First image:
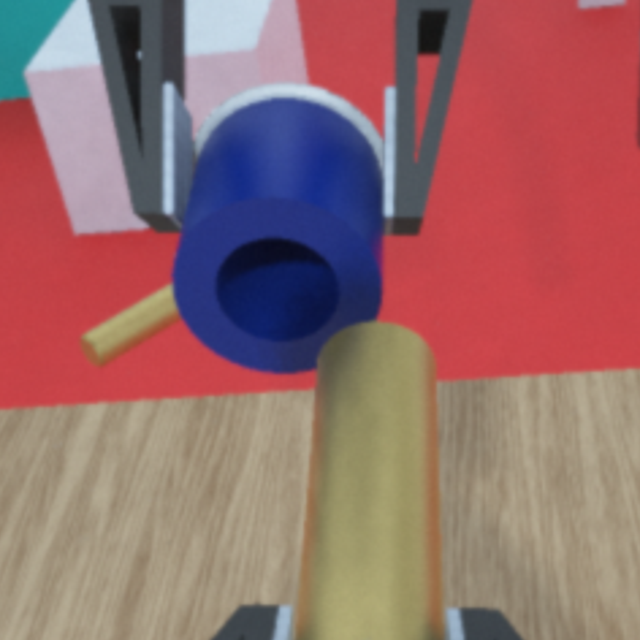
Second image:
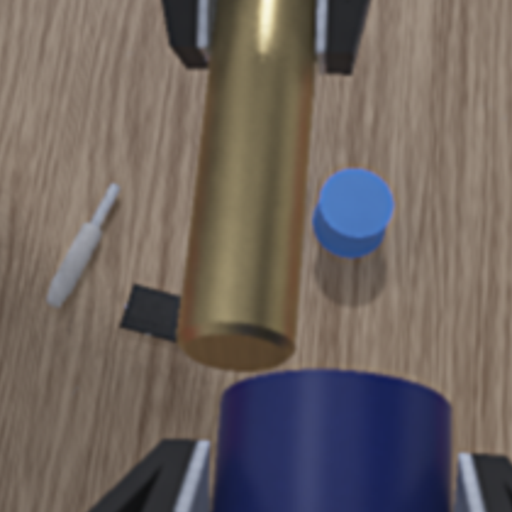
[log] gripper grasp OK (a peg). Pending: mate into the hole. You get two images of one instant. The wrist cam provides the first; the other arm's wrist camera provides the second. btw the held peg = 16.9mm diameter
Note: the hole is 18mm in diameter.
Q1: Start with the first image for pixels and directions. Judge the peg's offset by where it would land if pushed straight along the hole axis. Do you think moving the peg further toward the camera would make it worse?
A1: No

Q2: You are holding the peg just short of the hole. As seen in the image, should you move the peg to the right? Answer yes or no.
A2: No
